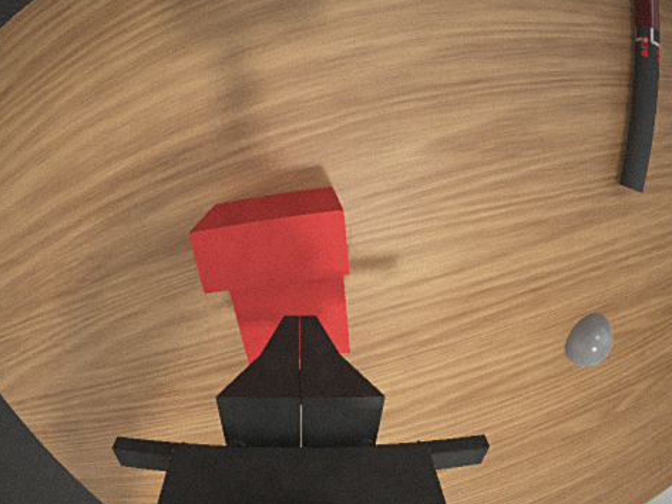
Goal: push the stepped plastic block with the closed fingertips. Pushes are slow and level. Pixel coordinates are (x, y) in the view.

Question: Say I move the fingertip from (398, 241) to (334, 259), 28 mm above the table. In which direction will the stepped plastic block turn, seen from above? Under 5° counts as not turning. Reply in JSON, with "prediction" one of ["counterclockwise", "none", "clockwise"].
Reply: {"prediction": "none"}

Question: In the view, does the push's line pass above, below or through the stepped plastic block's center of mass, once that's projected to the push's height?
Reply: Through it

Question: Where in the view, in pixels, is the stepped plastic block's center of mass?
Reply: (280, 263)

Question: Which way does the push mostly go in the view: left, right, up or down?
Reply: left
